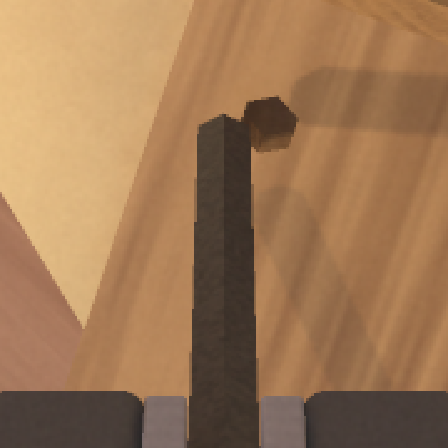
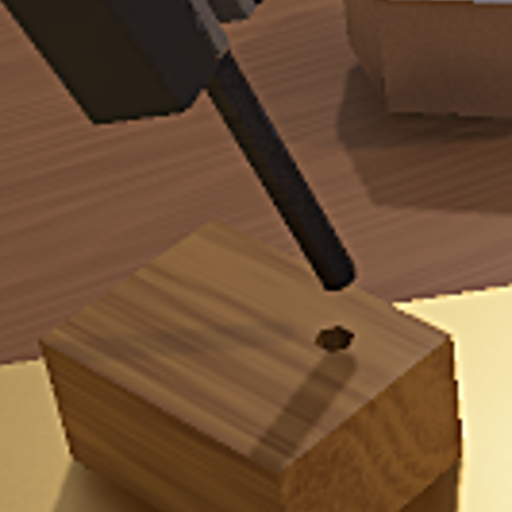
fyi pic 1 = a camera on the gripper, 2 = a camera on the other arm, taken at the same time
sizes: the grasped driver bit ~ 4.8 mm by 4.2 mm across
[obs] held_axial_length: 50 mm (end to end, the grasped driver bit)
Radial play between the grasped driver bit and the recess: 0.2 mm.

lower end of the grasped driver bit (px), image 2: [341, 280]
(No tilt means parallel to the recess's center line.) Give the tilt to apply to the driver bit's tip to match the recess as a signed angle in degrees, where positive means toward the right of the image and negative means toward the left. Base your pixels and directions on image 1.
+7°
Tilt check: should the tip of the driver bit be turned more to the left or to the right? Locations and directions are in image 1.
right
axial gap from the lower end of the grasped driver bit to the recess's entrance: 7 mm
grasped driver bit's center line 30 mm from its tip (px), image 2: [223, 81]
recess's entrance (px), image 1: [267, 124]
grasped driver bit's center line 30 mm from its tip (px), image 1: [223, 401]
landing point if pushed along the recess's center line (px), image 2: [348, 325]
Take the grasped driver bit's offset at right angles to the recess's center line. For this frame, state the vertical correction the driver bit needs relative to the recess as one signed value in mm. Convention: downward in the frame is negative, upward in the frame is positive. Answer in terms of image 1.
-1 mm
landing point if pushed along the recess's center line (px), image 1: [233, 116]
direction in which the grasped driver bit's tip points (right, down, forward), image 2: [0.39, 0.65, 0.65]
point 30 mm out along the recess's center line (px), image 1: [225, 235]
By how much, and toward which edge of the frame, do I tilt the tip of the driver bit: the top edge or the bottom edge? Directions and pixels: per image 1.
19° toward the bottom edge
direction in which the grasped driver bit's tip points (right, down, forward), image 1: [0.00, -0.42, 0.91]
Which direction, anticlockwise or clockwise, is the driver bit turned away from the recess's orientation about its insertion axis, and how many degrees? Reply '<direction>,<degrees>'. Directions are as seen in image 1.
anticlockwise,17
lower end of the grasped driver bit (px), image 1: [223, 137]
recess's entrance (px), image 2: [334, 339]
